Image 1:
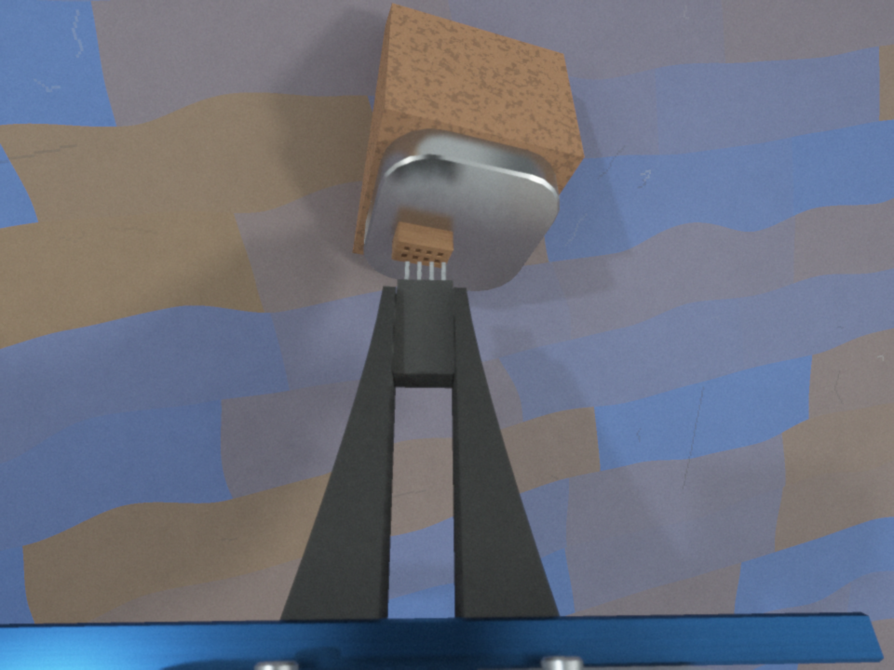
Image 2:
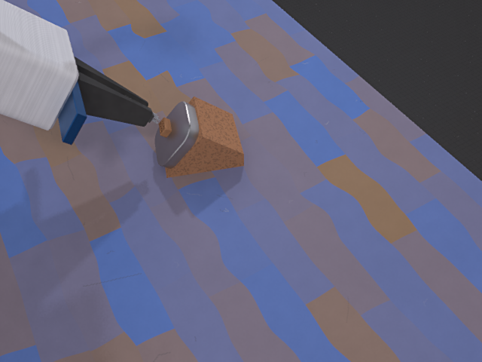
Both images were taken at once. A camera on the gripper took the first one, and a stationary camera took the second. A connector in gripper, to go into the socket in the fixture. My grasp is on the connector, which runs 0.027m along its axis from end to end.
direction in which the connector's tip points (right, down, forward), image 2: [0.73, 0.35, 0.59]
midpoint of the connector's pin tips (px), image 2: (157, 119)
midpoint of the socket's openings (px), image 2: (161, 126)
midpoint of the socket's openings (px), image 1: (422, 255)
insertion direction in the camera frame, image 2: [0.77, 0.29, 0.57]
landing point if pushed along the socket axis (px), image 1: (425, 244)
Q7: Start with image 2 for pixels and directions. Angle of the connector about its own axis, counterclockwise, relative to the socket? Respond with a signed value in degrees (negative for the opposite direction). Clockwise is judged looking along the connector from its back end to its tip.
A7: 14
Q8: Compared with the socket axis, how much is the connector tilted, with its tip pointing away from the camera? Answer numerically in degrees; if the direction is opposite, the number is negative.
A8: 1
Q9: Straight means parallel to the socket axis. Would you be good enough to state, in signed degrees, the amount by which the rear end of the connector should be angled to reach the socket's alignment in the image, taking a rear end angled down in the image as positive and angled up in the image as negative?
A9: +4°
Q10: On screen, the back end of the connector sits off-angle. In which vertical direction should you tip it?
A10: Down
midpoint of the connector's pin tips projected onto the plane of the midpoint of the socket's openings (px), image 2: (164, 122)
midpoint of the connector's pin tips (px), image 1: (425, 267)
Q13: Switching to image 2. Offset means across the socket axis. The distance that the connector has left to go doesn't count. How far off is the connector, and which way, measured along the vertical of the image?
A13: 3 mm toward the top
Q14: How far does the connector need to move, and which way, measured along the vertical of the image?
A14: 3 mm toward the bottom
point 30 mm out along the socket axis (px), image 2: (124, 110)
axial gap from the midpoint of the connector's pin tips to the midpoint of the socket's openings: 6 mm
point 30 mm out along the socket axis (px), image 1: (420, 376)
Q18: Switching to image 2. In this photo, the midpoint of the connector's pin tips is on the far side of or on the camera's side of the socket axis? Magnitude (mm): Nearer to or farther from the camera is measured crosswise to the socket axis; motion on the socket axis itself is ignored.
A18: camera's side, 2 mm
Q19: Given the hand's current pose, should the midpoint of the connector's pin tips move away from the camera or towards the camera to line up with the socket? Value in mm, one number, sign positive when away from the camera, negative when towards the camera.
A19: 2
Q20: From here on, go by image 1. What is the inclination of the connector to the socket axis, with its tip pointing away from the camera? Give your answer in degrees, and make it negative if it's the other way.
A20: 4
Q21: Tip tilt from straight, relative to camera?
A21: 4° away from the camera.
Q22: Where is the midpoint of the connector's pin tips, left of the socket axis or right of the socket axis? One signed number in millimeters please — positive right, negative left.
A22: 1
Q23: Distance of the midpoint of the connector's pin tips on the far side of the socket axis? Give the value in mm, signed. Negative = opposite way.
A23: -4
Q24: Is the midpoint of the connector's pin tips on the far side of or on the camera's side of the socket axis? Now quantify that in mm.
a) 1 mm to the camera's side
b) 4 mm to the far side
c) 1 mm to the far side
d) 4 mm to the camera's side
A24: d
